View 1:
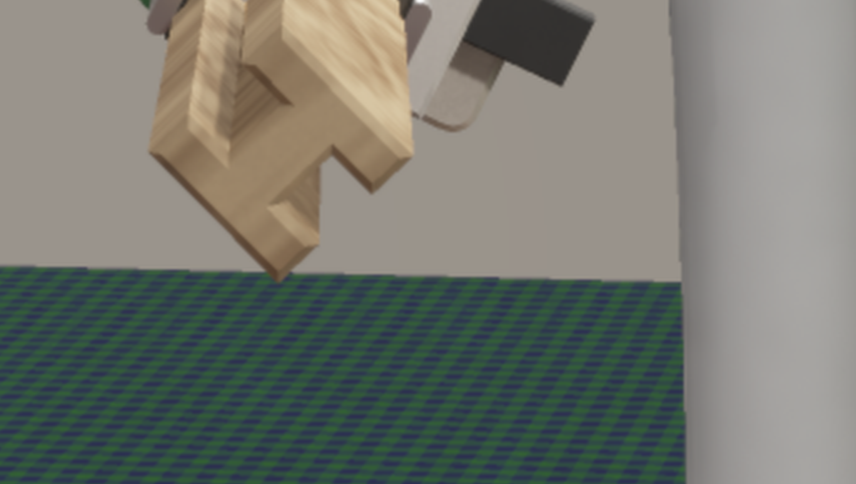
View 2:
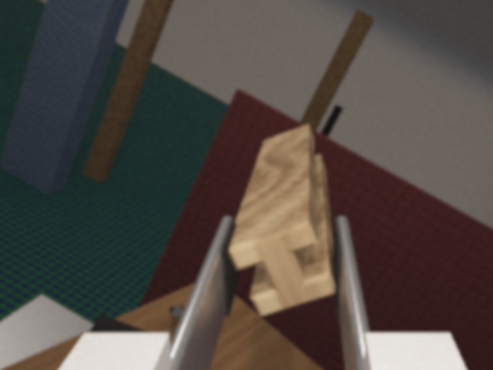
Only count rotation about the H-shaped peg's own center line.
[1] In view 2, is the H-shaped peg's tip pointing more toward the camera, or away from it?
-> Away
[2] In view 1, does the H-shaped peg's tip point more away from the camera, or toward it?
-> Toward
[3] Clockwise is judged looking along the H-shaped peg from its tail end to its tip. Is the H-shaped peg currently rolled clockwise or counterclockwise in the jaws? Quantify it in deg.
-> Counterclockwise, 20.6°
